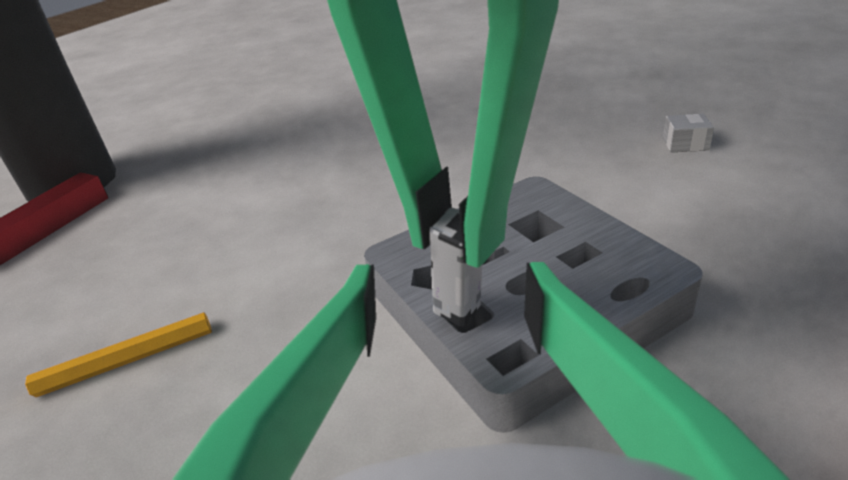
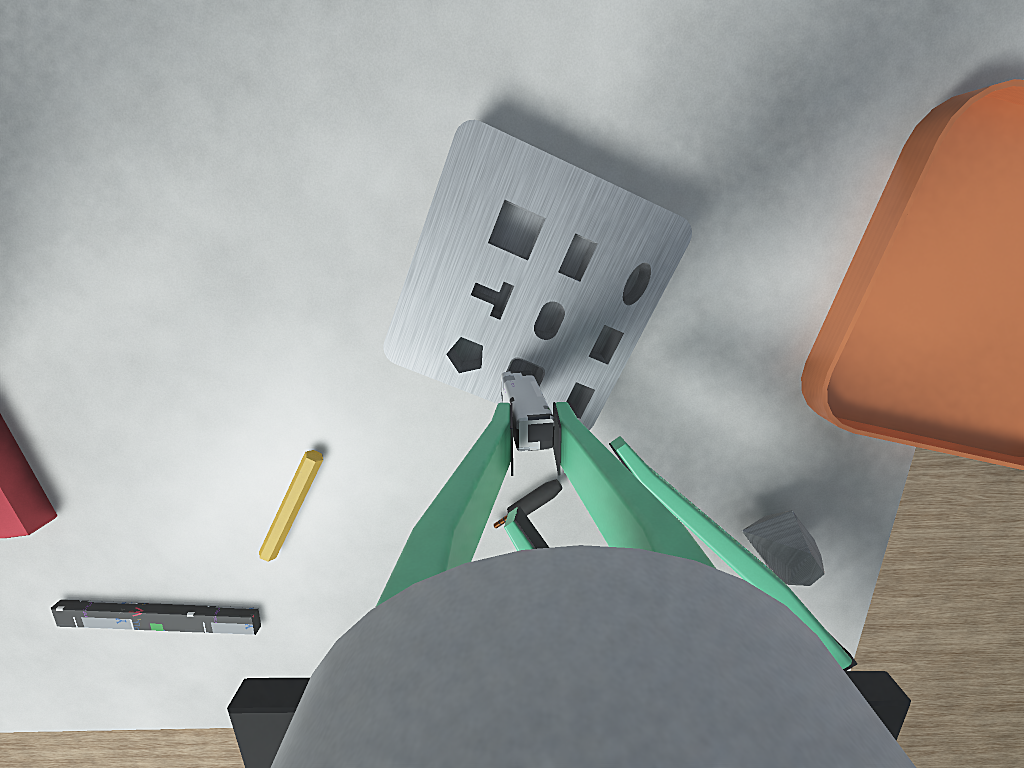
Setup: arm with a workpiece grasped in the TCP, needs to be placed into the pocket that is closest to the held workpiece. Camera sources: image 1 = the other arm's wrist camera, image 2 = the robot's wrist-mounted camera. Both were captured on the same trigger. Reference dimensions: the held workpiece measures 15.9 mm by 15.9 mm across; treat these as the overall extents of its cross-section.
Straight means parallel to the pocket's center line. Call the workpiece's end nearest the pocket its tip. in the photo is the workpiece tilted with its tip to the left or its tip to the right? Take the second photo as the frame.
left
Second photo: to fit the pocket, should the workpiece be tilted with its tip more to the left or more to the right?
right
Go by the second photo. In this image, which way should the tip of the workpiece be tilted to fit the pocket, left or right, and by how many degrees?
Right, 8 degrees
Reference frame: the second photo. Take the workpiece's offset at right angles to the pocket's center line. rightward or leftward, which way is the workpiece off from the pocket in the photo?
leftward
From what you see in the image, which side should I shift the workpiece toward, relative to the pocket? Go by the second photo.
The right
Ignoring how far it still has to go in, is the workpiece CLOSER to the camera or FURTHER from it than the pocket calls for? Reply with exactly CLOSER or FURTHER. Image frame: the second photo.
FURTHER
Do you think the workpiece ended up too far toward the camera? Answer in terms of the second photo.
No
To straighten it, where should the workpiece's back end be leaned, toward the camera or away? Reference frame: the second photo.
It should be leaned toward the camera.
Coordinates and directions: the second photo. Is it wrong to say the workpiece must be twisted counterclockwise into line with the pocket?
Yes
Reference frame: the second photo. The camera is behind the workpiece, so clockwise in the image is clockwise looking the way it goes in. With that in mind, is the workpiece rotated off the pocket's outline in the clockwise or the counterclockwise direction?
It's rotated off in the counterclockwise direction.
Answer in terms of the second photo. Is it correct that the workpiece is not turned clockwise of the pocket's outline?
Yes
